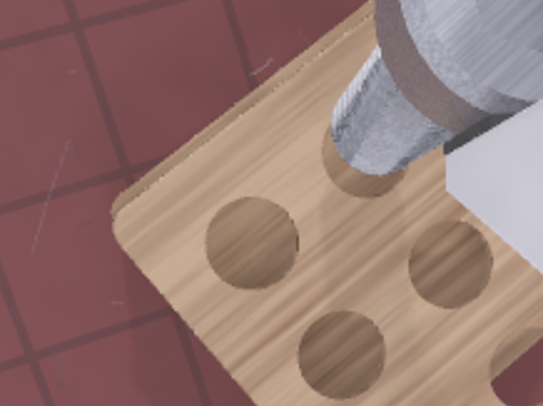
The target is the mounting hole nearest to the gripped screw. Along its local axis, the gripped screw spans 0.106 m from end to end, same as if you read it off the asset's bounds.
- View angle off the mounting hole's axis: 14.0 degrees
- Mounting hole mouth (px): (367, 151)
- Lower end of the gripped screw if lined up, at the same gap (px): (395, 152)
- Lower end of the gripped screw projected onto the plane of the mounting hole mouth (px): (349, 131)
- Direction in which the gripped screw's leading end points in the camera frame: [-0.19, 0.00, 0.98]
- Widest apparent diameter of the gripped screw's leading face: 87 px
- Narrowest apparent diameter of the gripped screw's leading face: 84 px
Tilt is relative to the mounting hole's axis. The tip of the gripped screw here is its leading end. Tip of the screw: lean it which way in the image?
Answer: Left
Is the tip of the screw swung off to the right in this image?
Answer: Yes.
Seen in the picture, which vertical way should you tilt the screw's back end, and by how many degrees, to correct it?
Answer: Down, 7.8°
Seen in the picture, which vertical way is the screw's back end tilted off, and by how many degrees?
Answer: Up, 7.8°
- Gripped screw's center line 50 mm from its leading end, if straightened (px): (453, 124)
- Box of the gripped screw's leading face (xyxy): [333, 86, 418, 172]
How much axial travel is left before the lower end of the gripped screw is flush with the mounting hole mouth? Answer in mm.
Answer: Can't tell exactly from nearly end-on: roughly 14 to 40 mm. A look from the side would settle it.
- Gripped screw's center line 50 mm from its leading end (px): (428, 81)
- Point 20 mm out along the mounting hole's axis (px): (389, 152)
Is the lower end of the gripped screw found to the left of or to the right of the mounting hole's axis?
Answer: Left
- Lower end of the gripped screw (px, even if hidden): (376, 129)
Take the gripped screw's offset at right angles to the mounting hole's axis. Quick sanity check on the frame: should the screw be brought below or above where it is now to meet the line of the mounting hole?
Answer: Below
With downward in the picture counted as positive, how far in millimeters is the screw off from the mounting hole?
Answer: -4.7 mm
